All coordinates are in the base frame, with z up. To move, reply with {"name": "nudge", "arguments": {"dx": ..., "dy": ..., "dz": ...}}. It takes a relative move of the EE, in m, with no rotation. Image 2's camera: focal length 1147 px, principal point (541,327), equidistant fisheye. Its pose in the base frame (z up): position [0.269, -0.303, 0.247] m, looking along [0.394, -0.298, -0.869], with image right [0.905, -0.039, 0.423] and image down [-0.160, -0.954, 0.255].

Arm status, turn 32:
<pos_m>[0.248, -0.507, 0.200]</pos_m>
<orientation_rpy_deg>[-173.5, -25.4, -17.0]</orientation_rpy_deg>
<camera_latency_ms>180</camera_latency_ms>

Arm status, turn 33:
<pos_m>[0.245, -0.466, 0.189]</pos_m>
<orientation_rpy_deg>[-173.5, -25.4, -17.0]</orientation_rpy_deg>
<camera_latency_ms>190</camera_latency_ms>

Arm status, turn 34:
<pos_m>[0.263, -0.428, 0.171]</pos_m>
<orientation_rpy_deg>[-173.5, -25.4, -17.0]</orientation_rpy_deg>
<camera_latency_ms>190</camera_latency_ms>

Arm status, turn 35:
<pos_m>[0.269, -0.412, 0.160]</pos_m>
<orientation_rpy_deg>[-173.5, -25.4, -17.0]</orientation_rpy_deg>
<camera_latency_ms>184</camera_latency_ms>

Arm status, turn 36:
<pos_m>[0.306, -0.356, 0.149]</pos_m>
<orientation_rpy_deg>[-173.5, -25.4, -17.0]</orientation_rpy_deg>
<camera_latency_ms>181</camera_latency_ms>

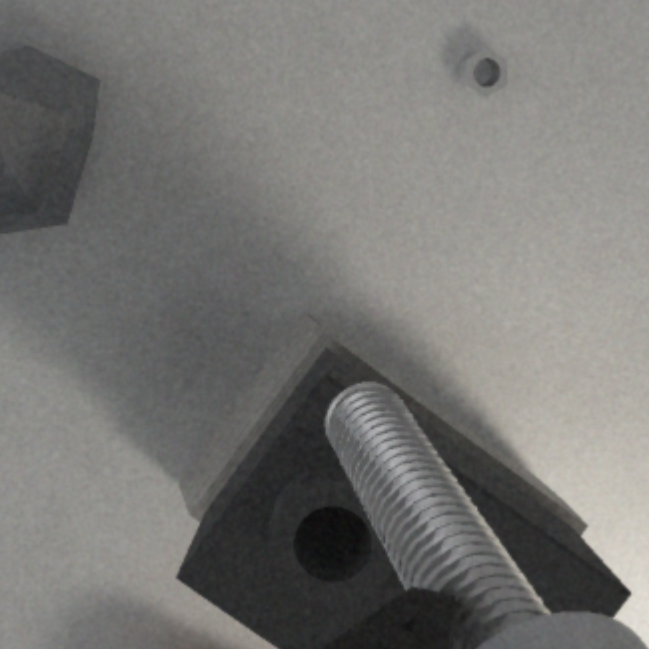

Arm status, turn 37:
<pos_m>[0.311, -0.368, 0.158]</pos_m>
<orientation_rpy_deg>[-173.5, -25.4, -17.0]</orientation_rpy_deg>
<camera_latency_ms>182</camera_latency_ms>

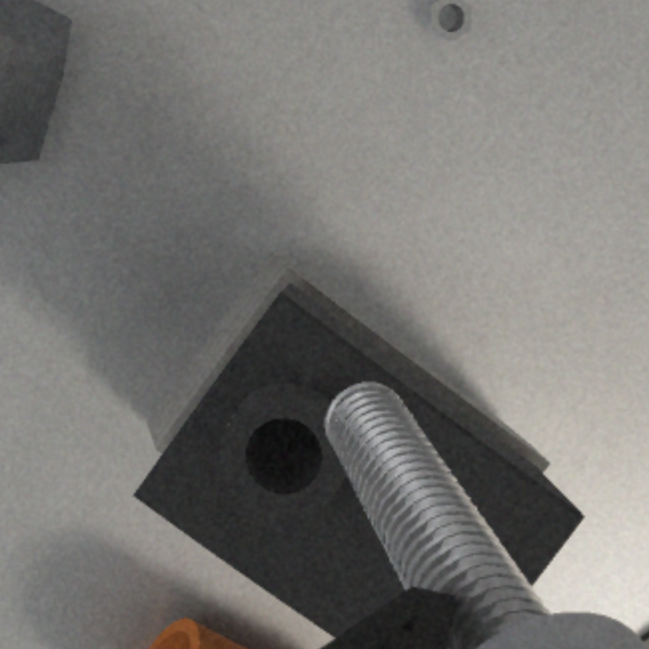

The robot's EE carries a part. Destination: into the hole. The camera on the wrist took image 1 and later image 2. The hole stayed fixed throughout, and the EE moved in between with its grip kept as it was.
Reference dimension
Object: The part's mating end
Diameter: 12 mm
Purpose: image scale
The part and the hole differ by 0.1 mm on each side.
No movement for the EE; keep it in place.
{"name": "nudge", "arguments": {"dx": 0.000, "dy": 0.000, "dz": 0.000}}
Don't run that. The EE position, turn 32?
[0.248, -0.507, 0.200]
